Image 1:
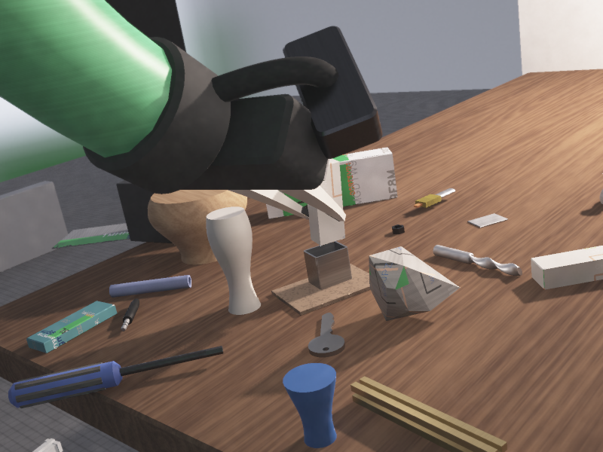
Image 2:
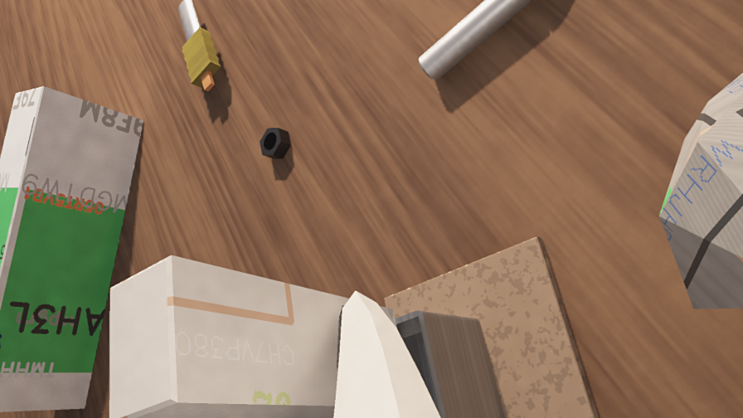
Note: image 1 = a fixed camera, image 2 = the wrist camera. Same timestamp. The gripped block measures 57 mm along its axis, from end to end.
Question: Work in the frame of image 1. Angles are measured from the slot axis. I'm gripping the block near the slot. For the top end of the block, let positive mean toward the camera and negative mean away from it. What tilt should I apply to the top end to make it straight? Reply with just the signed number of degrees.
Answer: -2.8

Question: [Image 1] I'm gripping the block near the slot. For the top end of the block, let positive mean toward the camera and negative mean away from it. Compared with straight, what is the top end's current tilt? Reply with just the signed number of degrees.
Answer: 2.8

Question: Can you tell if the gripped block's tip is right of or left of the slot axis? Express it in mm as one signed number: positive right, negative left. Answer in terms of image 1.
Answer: 3.0

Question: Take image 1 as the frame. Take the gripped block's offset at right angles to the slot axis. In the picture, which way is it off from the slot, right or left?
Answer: right

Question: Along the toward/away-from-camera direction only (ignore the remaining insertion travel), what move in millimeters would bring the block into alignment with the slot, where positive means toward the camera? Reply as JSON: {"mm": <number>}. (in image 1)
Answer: {"mm": 1.5}

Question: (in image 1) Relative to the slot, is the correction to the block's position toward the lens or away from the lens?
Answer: Toward the lens

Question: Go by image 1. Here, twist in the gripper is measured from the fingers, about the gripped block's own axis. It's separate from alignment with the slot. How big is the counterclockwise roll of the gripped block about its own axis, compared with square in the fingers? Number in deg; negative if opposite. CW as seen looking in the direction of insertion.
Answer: -27.8

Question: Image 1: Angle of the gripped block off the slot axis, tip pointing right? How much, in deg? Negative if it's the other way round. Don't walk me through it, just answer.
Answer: -3.6
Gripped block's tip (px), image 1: (328, 239)
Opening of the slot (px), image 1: (325, 248)
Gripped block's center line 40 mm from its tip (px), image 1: (323, 186)
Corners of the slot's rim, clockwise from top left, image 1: (305, 250), (333, 241), (345, 247), (316, 257)
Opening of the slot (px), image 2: (397, 382)
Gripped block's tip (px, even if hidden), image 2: (376, 366)
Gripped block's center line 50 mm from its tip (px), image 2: (181, 344)
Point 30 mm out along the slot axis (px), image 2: (296, 383)
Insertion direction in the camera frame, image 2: [0.63, 0.20, 0.75]
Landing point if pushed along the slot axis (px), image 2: (394, 366)
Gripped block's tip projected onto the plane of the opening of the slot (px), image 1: (329, 247)

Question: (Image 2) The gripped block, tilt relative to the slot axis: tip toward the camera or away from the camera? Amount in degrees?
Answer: Away, 3.5 degrees

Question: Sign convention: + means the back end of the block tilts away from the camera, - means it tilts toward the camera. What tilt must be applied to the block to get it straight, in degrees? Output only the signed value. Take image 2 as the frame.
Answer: +3.5
